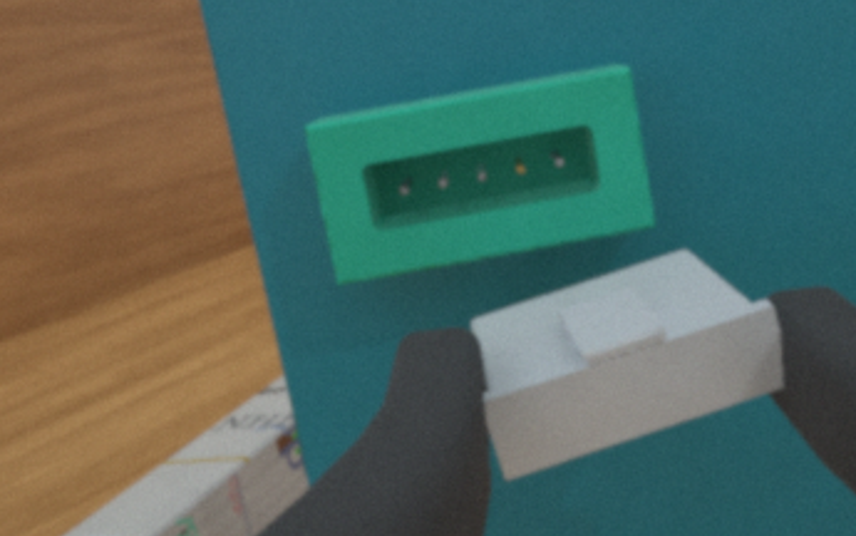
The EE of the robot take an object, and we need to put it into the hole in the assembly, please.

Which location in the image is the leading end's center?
(588, 312)
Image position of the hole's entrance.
(482, 178)
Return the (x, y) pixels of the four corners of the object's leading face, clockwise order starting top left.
(469, 319), (687, 247), (704, 306), (488, 377)
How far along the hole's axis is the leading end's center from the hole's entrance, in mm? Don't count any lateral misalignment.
Unclear from nearly end-on: roughly 0 to 9 mm. A side view would settle it.
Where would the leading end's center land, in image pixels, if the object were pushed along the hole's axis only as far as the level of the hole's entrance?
(585, 305)
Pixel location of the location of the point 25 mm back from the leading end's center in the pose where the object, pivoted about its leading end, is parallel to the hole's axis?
(617, 388)
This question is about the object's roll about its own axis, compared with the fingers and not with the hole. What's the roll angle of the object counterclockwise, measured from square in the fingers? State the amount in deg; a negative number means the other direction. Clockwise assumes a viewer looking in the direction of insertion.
11
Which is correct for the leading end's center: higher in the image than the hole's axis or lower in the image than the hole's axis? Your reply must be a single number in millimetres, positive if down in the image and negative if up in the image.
13.8
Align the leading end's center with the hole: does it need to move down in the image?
No
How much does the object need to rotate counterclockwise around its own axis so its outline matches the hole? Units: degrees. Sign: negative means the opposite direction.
-7
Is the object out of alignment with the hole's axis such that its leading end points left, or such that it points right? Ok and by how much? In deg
Left, 4 degrees
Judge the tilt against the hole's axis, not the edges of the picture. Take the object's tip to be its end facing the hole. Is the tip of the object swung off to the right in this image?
No.
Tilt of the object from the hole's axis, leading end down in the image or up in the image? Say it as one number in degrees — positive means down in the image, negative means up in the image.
-1
